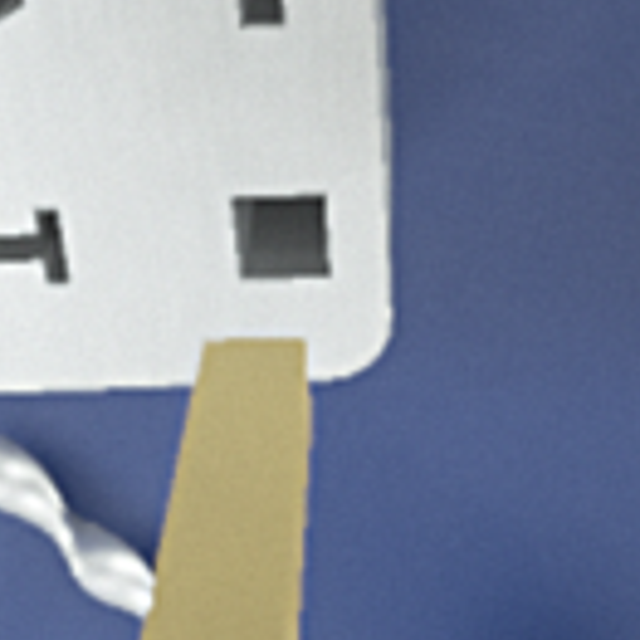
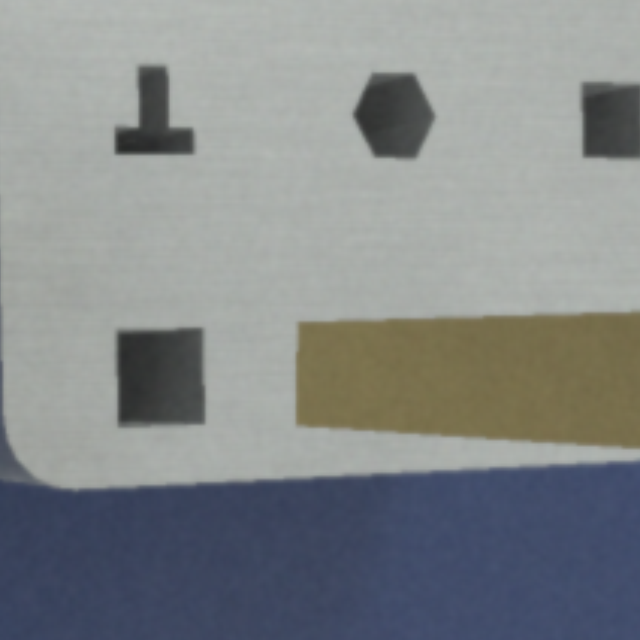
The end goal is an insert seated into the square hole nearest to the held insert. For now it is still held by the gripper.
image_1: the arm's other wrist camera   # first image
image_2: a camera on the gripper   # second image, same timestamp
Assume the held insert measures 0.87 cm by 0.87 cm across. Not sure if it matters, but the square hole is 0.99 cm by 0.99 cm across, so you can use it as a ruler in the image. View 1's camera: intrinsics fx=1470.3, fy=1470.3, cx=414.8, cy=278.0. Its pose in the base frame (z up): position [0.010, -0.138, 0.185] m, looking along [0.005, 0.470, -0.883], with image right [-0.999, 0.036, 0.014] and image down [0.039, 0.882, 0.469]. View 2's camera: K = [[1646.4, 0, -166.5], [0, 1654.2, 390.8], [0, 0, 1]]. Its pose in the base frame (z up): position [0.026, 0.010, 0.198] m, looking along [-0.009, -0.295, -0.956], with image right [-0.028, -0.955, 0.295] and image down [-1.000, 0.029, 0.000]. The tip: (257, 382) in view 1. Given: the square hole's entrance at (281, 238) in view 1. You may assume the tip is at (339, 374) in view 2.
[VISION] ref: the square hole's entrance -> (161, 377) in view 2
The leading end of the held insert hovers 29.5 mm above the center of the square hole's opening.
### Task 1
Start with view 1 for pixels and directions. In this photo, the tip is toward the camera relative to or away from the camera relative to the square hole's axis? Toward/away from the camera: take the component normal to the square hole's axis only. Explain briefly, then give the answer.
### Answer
View 1: tip at (257, 382), square hole at (281, 238)
View 2: tip at (339, 374), square hole at (161, 377)
Let g be the gap along the axis, d the offset away from view 1's camera, and s the offset to the right in view 1
s ≈ -0.2 mm
In view 1 it looks 12.6 mm out along the axis: 0.45 g + 0.89 d = 12.6
In view 2 it looks 14.8 mm out along the axis: 0.48 g - 0.86 d - 0.18 s = 14.8
Solving: g = 29.4 mm, d = -0.7 mm
So: toward

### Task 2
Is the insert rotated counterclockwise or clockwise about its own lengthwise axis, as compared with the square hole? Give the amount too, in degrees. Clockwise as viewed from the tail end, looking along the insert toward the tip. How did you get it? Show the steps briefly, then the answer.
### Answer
Across its tip, its midline runs from (207, 383) to (308, 381)
Matched to the square hole, that would run from (207, 384) to (308, 379)
So it's rolled about 2° clockwise
So: 2° clockwise

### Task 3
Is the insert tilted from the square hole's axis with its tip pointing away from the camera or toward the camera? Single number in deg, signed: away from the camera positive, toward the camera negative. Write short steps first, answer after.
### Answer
If it were straight, the insert would be seen about 32° from end-on
It's seen about 29° from end-on
Its tail end leans 32 - 29 = 3° toward the camera, so its tip points away from the camera
So: 3

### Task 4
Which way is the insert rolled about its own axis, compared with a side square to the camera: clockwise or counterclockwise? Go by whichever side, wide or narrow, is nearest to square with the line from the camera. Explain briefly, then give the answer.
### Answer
Across its tip, its midline runs from (207, 383) to (308, 381)
Square to the camera, that would run from (207, 376) to (307, 388)
So it's rolled about 9° counterclockwise
So: counterclockwise
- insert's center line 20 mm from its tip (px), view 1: (240, 515)
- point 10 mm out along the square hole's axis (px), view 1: (274, 283)
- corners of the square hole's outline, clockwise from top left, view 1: (229, 196), (326, 193), (332, 278), (238, 281)
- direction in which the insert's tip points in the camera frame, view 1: [-0.03, -0.42, 0.90]
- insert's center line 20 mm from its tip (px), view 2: (512, 377)
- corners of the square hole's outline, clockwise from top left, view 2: (115, 329), (203, 327), (205, 424), (118, 428)
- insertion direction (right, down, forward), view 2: [-0.29, 0.00, 0.96]
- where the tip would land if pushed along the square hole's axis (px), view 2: (168, 377)
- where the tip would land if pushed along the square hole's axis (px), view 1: (280, 230)
